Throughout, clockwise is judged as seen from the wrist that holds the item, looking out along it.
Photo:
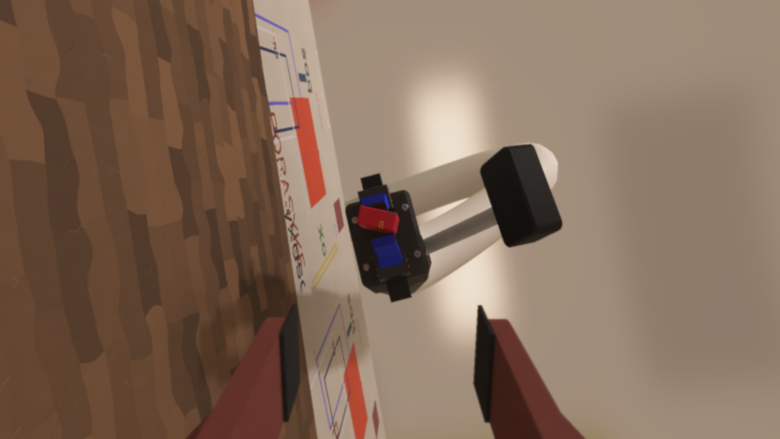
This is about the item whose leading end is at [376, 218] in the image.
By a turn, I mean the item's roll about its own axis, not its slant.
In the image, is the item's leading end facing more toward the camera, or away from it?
toward
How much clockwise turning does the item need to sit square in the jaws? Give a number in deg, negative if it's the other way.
+27
